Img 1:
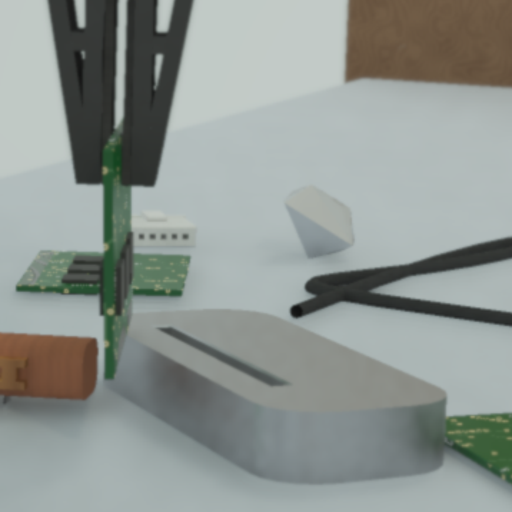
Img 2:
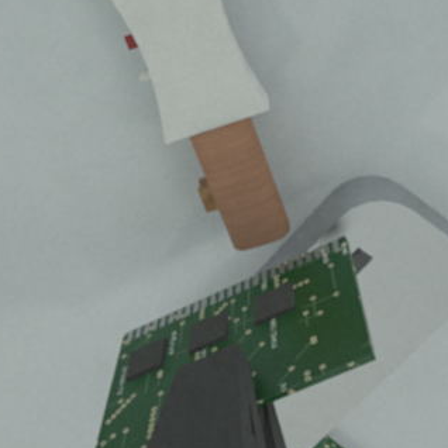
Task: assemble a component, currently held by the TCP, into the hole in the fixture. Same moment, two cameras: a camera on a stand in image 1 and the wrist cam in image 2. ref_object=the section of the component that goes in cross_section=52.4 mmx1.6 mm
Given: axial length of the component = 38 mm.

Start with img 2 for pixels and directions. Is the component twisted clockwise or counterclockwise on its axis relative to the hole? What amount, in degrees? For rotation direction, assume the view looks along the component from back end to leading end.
23.8 degrees clockwise
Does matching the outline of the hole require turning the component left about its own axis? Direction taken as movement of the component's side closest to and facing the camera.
Yes
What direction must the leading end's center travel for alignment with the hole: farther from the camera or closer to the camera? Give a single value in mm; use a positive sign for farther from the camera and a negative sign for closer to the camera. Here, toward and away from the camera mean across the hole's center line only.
15
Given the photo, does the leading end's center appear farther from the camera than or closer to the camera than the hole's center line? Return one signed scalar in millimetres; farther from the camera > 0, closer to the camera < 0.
-15
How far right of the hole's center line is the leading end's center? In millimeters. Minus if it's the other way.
-10
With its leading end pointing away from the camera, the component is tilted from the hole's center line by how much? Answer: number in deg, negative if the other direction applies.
1.4
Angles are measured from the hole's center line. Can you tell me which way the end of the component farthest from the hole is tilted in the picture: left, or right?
Left
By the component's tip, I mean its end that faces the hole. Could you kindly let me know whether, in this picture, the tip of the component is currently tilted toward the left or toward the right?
The tip is tilted toward the right.
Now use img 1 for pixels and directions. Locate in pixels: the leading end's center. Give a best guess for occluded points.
[119, 345]
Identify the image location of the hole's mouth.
[218, 353]
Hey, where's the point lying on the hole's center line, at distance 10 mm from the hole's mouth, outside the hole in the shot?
[220, 298]
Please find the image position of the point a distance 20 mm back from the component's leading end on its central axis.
[118, 234]
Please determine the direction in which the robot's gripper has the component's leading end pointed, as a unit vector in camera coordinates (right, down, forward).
[-0.03, 0.99, 0.15]
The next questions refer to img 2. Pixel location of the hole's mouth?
[281, 338]
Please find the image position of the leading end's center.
[232, 288]
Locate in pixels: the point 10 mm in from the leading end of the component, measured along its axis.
[231, 316]
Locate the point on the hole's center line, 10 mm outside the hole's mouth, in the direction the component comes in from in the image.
[284, 369]
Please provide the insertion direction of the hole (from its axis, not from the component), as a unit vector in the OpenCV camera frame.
[0.00, -0.37, 0.93]
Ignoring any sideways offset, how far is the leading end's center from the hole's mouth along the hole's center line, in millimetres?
2 mm
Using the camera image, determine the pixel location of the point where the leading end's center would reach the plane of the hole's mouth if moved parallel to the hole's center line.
[232, 284]
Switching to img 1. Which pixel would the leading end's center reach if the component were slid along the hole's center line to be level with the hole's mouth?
[119, 354]
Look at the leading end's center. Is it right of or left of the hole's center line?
Left
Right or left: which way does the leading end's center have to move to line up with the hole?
Right
